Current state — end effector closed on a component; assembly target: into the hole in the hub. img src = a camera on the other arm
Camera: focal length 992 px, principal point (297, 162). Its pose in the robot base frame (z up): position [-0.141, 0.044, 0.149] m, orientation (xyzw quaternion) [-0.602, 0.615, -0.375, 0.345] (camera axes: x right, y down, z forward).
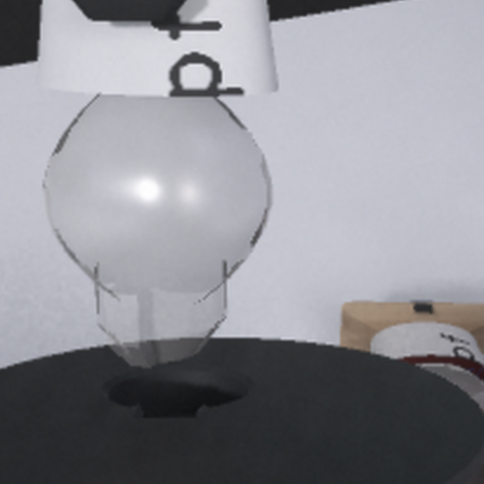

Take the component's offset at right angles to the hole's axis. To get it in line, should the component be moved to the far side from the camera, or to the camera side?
To the far side from the camera, 5.7 mm.
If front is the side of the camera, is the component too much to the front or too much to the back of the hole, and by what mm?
Too much to the front, 5.7 mm.
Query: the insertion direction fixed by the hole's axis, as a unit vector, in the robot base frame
[-0.40, -0.01, -0.91]
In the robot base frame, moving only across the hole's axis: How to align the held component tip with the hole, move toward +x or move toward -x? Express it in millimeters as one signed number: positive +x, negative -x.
5.3
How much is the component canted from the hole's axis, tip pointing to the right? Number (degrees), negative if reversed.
1
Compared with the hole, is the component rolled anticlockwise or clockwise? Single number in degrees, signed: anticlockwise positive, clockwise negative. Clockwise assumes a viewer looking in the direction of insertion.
-17
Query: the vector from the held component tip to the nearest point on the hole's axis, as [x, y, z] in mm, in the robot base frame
[5.3, -1.1, -2.3]
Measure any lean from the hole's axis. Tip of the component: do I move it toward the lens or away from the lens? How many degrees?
Toward the lens, 7°
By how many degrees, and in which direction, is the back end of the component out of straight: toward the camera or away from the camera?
7°, toward the camera
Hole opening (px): (178, 385)
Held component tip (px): (163, 346)
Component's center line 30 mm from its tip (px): (154, 67)
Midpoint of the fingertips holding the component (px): (150, 25)
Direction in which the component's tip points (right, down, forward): [0.00, 0.98, 0.21]
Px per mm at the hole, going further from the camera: 2.7
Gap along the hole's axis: 6.2 mm
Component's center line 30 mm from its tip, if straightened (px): (160, 65)
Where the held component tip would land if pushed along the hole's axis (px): (164, 402)
